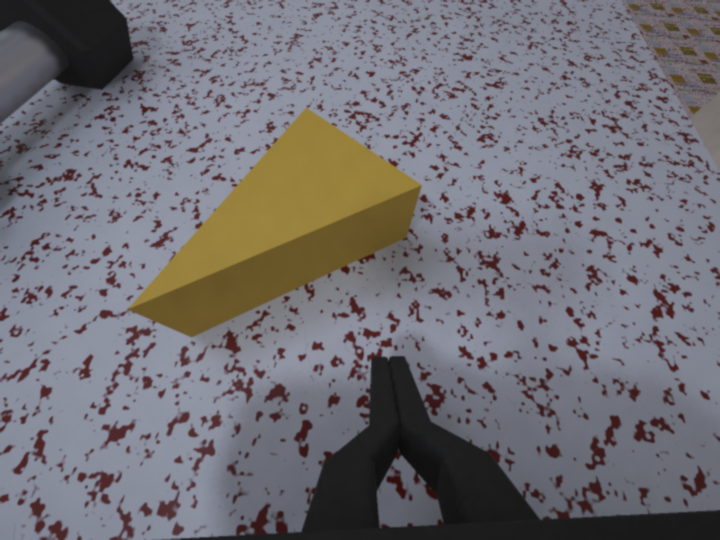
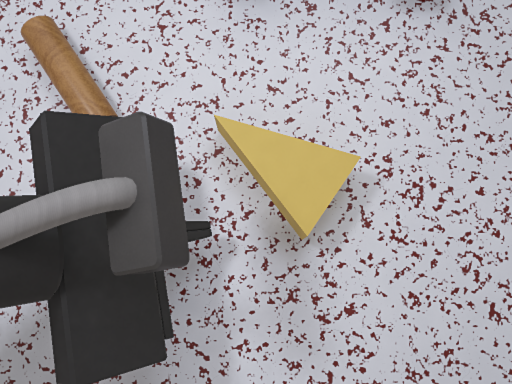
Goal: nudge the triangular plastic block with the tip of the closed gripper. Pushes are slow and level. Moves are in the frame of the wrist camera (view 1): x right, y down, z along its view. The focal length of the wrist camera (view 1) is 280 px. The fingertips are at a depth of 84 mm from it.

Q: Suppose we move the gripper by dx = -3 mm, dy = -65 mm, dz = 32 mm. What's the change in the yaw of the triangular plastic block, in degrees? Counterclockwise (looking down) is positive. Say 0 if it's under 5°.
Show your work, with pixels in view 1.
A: The push goes from [387, 371] to [372, 187].
In view 1, it goes mostly up.
The center of mass is at [305, 216]. Projected to the push's height, it's at [302, 201].
The push's line passes right of the center of mass.
Pushing up, right of the center of mass, turns it counterclockwise.
Answer: 24
